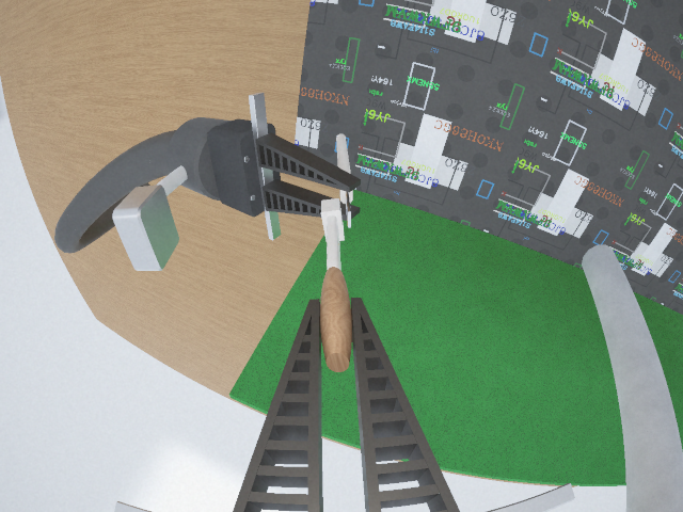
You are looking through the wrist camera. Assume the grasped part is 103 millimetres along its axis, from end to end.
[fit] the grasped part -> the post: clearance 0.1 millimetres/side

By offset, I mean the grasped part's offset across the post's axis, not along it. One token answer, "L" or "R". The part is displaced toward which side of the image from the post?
L
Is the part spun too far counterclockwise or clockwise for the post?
Counterclockwise
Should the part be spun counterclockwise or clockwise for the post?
Clockwise
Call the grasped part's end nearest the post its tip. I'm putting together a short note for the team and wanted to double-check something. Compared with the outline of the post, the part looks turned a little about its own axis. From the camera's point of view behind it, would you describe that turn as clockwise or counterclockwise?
Counterclockwise
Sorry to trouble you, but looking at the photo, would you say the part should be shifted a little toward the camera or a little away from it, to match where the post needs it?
away
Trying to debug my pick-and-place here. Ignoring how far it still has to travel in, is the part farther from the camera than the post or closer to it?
Closer
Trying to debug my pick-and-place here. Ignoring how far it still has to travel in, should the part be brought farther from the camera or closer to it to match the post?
Farther
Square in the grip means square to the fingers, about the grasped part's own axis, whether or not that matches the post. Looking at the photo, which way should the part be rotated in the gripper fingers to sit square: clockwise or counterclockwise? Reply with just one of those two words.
clockwise
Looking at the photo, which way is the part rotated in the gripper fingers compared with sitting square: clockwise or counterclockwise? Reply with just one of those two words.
counterclockwise
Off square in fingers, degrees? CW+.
-7°
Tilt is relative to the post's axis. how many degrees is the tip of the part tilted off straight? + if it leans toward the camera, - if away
-2°
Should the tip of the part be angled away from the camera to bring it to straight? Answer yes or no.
no
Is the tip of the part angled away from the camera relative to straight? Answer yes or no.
yes
